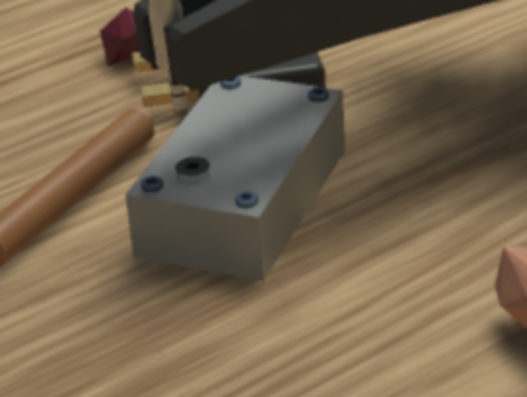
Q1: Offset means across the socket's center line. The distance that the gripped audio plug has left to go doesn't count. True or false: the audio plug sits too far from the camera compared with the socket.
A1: True
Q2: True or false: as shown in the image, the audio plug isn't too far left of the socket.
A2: False
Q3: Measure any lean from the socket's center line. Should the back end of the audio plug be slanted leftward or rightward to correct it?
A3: It should be slanted rightward.
